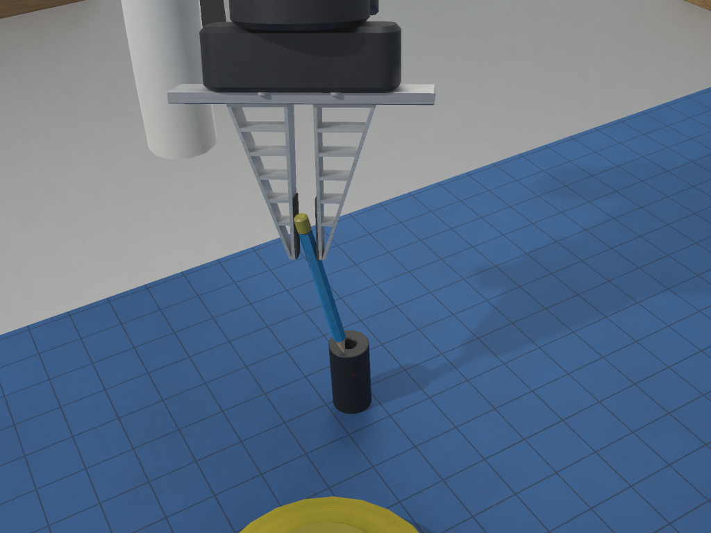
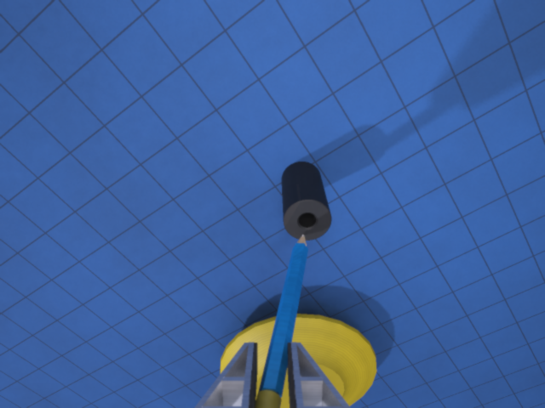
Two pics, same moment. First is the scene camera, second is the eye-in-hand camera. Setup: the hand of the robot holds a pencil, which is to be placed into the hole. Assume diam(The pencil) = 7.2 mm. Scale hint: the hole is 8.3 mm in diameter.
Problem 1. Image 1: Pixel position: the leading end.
(344, 352)
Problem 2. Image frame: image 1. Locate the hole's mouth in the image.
(348, 343)
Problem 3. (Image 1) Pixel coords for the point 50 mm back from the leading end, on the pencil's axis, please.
(321, 283)
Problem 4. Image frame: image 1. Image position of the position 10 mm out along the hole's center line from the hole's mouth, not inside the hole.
(347, 329)
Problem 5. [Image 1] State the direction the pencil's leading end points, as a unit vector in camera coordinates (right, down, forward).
[0.23, 0.78, 0.59]
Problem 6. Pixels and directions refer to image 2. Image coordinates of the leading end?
(303, 235)
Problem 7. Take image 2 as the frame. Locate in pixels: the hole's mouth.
(307, 221)
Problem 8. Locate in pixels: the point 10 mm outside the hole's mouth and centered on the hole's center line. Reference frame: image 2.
(309, 233)
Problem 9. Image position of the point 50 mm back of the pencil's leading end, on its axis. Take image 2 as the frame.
(287, 310)
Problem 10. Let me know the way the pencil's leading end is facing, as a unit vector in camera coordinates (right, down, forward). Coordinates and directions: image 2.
[0.19, -0.49, 0.85]
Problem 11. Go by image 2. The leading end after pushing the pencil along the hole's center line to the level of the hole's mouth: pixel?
(303, 234)
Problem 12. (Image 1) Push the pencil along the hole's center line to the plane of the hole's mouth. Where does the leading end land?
(344, 352)
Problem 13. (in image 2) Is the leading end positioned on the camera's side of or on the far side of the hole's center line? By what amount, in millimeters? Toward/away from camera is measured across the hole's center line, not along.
far side, 7.5 mm
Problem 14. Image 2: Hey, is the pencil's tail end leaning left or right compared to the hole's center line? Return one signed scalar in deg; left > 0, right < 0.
+11
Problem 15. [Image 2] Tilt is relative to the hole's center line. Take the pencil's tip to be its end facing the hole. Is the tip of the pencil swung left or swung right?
It's swung right.
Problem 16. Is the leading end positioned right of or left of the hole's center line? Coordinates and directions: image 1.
left
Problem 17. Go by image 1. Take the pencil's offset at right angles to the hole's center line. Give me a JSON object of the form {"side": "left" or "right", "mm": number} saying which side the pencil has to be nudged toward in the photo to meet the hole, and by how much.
{"side": "right", "mm": 2.8}
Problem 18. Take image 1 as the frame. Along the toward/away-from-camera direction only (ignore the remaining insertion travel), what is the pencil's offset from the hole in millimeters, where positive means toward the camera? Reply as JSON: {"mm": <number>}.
{"mm": 7.6}
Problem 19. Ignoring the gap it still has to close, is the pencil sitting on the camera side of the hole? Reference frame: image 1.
Yes
